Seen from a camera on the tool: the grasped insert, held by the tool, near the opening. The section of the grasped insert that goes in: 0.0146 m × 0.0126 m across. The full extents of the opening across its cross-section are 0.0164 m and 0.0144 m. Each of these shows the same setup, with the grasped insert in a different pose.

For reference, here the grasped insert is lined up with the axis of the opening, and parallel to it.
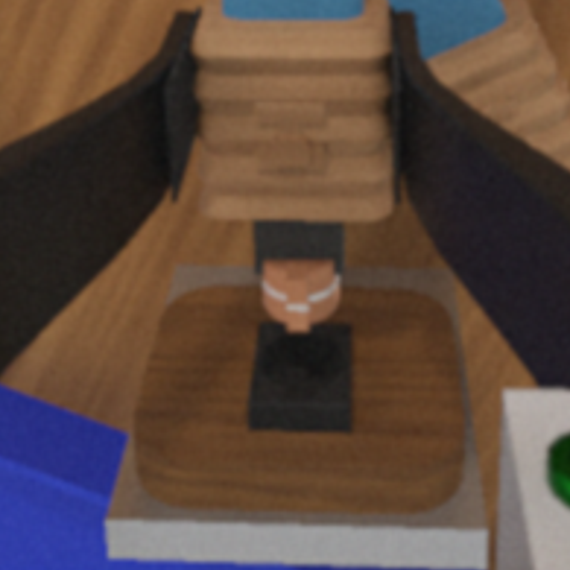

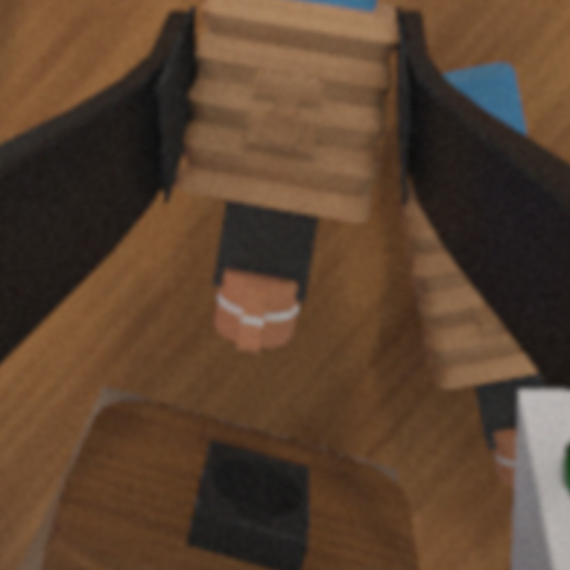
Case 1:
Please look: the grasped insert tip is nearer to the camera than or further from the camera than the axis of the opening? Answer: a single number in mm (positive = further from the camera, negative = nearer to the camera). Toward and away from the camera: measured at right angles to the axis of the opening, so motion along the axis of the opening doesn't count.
4.7

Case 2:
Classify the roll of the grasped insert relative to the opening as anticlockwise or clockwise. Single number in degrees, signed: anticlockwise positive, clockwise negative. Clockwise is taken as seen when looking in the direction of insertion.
-2

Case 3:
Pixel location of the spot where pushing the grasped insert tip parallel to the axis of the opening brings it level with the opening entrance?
[218, 457]

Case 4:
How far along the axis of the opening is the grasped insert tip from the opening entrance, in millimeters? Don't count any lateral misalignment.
20.7 mm

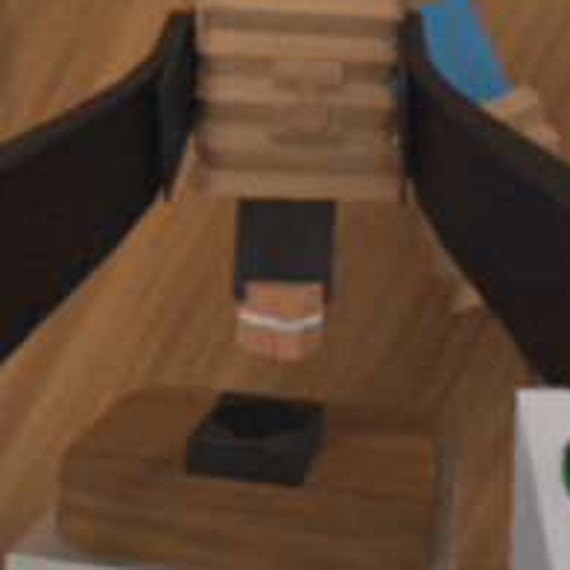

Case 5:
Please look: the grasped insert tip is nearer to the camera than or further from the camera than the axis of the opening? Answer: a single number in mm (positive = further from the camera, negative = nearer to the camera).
-2.7

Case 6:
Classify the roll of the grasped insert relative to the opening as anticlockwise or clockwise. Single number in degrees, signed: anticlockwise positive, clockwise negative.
20

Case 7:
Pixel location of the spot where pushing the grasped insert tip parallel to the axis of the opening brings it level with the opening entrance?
[274, 424]

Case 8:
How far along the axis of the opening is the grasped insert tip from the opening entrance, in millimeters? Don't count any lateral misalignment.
11.3 mm

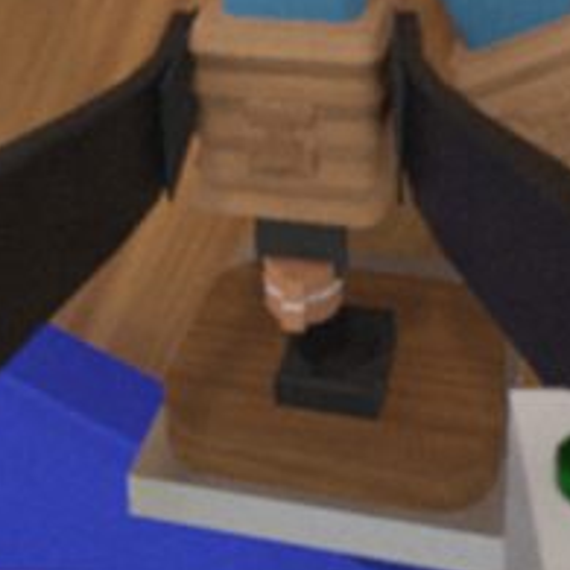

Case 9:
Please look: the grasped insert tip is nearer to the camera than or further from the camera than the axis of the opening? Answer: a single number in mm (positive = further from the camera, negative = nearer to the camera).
3.2

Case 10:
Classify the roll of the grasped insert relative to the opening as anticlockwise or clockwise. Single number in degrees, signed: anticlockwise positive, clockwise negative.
1

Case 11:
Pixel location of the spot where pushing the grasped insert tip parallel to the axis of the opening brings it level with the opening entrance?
[303, 329]

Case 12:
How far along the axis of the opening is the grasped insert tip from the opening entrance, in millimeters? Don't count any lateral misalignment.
5.7 mm

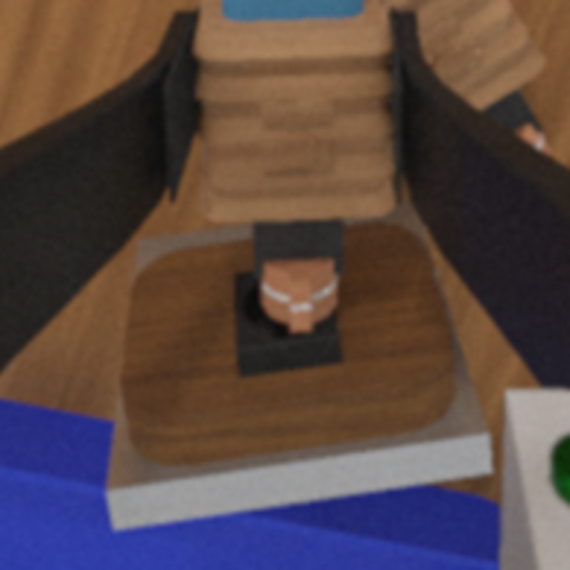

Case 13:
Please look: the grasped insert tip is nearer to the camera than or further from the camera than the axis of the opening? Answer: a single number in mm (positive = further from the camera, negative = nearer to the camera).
-1.5

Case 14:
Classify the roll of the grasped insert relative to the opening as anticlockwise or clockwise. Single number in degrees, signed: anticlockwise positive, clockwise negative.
-2

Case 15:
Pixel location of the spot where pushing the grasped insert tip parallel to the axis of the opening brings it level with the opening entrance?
[300, 304]

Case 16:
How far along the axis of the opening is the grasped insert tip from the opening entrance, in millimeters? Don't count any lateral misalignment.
0.7 mm

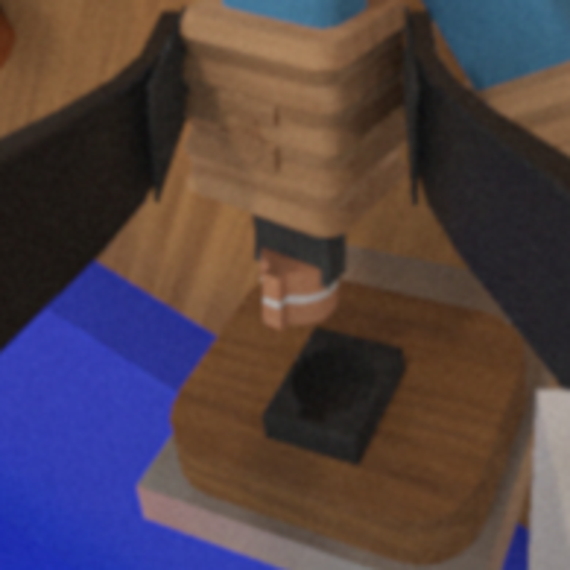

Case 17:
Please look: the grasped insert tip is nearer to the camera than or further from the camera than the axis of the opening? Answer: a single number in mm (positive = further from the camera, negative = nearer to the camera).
4.7

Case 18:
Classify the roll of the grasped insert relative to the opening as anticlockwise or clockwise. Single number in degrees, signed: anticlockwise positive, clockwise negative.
-7

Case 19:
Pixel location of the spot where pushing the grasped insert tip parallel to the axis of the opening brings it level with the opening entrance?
[311, 361]

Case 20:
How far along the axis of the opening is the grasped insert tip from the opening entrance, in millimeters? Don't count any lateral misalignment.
13.1 mm

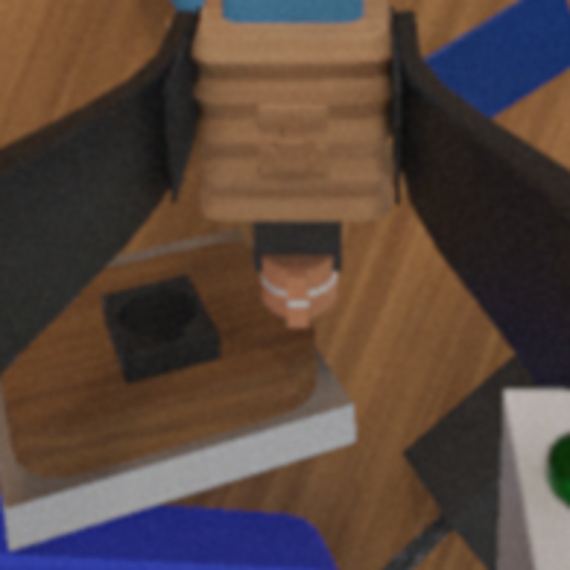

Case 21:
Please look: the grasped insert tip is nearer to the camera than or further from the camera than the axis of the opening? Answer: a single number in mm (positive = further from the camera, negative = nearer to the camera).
-13.6

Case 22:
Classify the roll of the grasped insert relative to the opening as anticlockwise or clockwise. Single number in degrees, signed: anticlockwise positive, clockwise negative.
-22

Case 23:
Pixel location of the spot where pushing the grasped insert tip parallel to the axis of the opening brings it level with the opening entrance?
[301, 343]

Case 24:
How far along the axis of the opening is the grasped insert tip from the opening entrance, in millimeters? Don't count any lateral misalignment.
9.2 mm

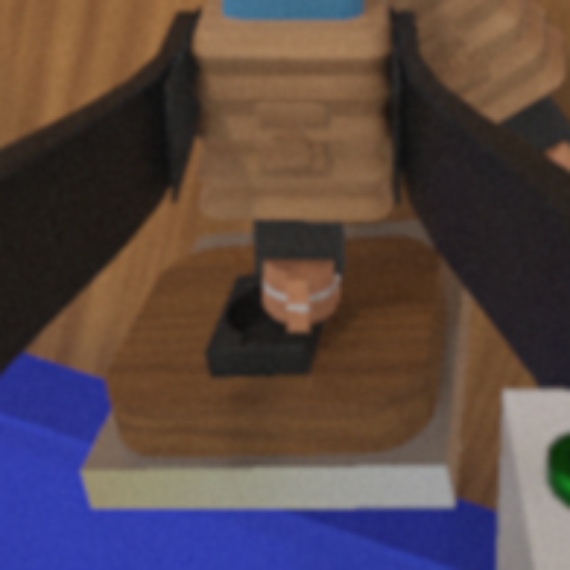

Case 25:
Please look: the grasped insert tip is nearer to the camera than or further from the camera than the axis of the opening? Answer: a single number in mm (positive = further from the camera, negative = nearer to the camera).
-2.7

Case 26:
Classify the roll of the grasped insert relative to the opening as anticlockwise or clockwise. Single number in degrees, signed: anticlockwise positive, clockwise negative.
8

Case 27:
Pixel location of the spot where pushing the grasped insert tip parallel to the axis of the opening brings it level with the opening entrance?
[302, 307]

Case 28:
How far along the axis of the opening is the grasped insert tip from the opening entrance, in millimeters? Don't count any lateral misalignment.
1.2 mm
